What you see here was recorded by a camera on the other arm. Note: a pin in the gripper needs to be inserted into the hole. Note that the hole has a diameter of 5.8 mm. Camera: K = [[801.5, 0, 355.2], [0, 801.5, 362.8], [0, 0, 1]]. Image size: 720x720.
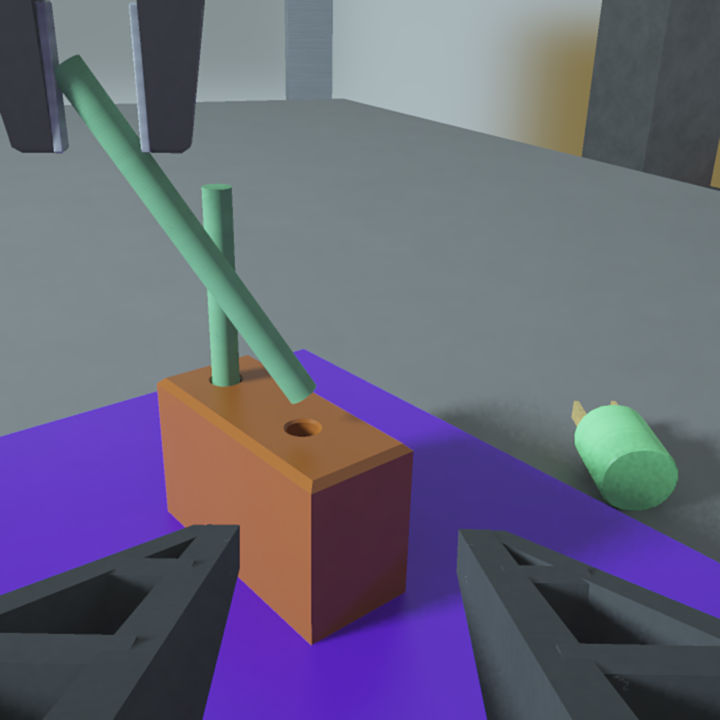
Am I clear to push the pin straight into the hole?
No. Swing the pin's top 34 deg to the right and 5 deg toward the viewer, pivoting on its tip. Then guide it straight in.
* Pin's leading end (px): [303, 393]
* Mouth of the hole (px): [302, 427]
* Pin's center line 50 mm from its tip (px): [120, 141]
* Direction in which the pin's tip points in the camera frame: [0.54, 0.78, 0.30]
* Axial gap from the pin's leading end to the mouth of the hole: 6.6 mm
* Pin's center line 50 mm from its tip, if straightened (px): [302, 87]
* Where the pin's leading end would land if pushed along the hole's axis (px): [304, 427]
